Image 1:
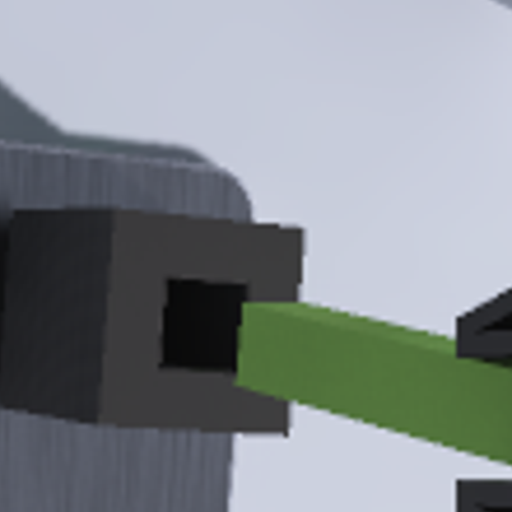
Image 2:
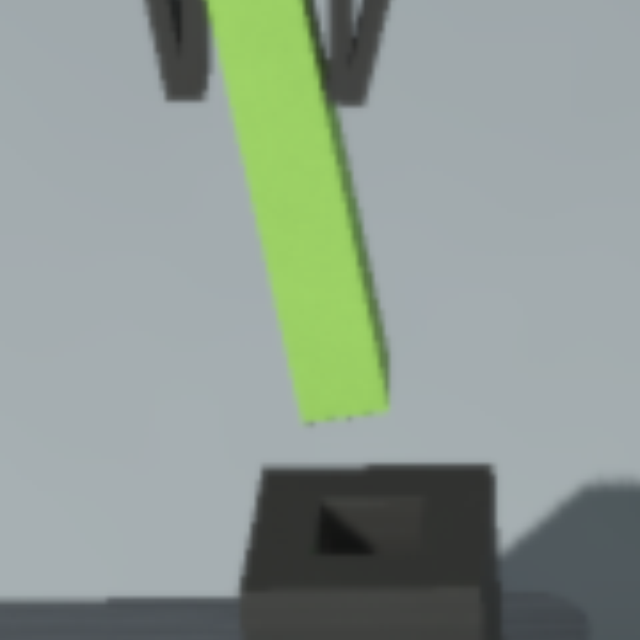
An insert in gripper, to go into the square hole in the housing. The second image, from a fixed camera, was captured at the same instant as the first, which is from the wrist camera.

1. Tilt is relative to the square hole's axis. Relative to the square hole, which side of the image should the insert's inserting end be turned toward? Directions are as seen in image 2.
Left
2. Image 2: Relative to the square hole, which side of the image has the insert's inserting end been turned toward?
Right
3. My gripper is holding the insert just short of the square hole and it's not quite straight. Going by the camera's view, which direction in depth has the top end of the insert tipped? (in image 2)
Toward the camera
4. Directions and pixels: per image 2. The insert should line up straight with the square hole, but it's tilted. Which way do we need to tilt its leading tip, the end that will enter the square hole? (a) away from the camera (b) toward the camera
b
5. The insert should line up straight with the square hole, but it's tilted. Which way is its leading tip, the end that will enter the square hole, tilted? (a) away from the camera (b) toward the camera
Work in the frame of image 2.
a
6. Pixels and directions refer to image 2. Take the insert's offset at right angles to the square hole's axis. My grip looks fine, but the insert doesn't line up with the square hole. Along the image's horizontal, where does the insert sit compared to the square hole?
To the left of it.
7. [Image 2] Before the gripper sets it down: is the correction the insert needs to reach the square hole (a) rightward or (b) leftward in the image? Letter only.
a
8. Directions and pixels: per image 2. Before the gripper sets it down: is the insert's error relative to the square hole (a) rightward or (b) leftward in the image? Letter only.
b
